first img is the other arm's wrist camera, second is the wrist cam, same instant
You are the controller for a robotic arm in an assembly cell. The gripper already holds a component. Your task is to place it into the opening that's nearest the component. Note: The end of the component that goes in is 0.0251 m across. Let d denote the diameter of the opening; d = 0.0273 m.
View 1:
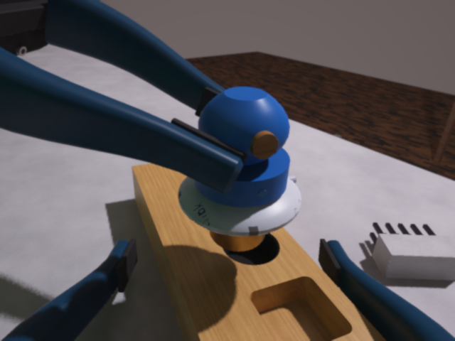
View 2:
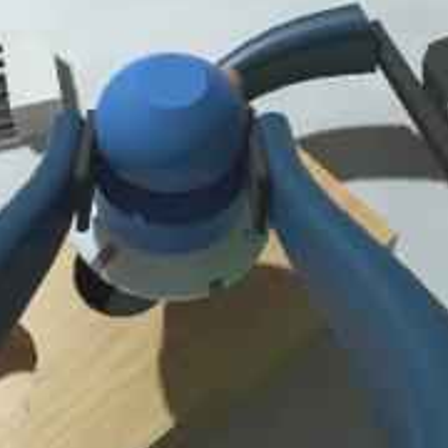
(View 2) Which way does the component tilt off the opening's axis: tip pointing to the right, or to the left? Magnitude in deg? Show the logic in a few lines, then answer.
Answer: Tip at (169, 248)
50 mm back along its center line: (170, 125)
If it were straight, that would be at (159, 125)
The difference has a component of 11.2 px to the right
At about 4.44 px/mm, that's 11.2 / 4.44 = 2.5 mm
Its top leans asin(2.5 / 50) = 3° that way, so its tip points to the left
Final answer: 3 degrees left
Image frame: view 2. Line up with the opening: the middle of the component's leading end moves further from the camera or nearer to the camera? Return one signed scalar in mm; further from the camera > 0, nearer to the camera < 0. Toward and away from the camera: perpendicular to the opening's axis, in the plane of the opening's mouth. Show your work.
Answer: View 2: tip at (169, 248), opening at (124, 266)
View 1: tip at (237, 232), opening at (250, 244)
Let g be the gap along the axis, d the offset away from view 2's camera, and s the offset to the right in view 2
s ≈ 12.8 mm
In view 2 it looks 2.3 mm out along the axis: 0.51 g + 0.86 d - 0.04 s = 2.3
In view 1 it looks 4.6 mm out along the axis: 0.77 g - 0.64 s = 4.6
Solving: g = 16.6 mm, d = -6.6 mm
Final answer: +6.6
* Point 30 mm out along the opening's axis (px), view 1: (255, 194)
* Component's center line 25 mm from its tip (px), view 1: (239, 186)
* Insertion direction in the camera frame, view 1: [-0.04, 0.88, 0.47]
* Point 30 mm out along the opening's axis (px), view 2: (115, 204)
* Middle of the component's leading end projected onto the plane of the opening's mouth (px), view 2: (172, 282)
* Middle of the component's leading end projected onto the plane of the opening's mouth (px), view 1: (235, 260)
